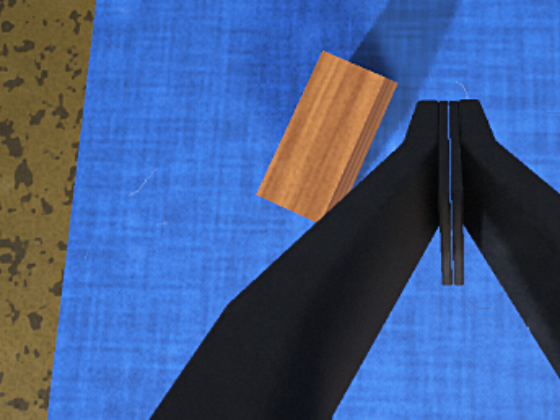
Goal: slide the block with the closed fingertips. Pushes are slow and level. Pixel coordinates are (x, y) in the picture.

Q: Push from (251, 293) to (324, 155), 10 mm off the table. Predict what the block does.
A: It slides along with almost no turn.
